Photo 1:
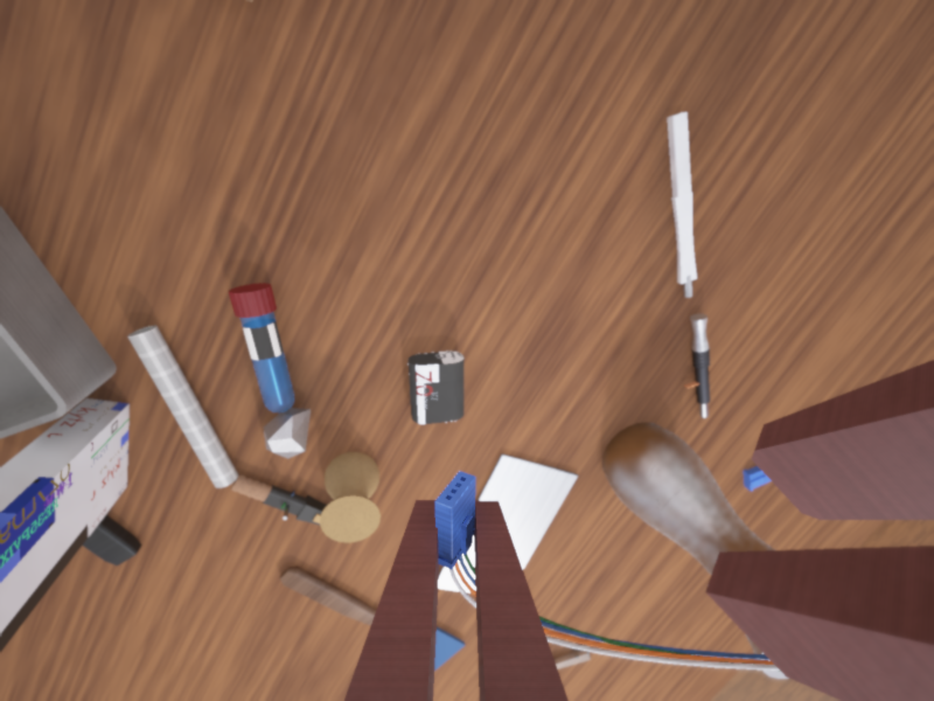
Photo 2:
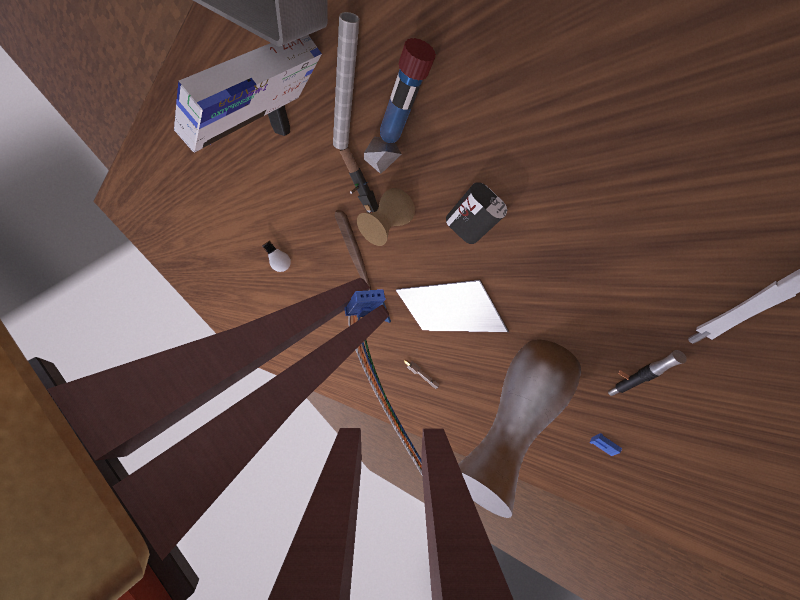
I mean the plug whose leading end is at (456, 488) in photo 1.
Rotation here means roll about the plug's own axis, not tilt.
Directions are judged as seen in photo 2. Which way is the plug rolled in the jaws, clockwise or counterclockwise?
Clockwise

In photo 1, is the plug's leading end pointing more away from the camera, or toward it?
Toward

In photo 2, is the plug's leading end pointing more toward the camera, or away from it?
Toward
